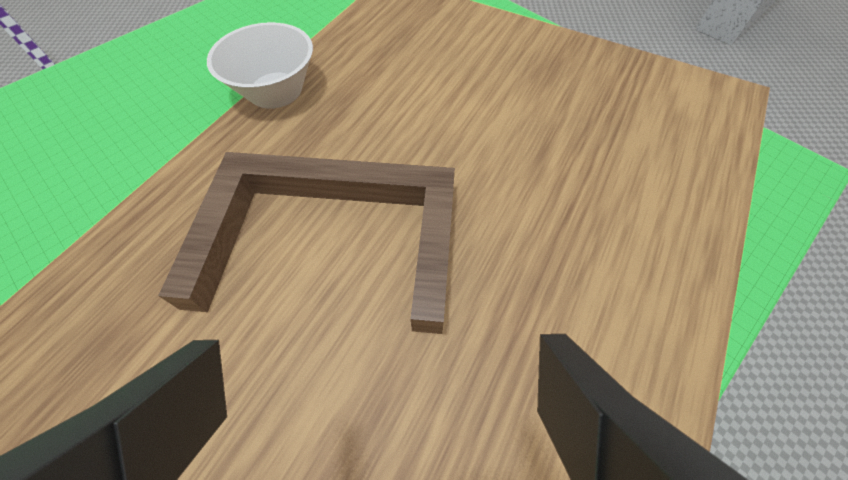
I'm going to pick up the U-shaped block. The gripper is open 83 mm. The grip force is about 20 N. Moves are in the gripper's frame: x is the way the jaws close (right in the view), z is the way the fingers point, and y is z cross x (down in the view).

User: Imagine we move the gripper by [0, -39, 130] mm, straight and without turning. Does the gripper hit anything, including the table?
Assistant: No.

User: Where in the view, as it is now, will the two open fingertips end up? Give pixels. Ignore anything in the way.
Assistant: [330, 198] and [474, 196]

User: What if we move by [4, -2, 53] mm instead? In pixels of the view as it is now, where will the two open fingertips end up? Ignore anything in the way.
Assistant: [300, 305] and [508, 302]

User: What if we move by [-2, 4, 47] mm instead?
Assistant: [280, 324] and [496, 321]

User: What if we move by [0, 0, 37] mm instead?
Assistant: [275, 325] and [507, 321]

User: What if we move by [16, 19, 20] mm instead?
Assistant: [308, 402] and [566, 397]

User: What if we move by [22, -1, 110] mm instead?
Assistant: [366, 271] and [519, 268]

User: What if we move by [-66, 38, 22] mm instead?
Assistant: [69, 454] and [317, 449]
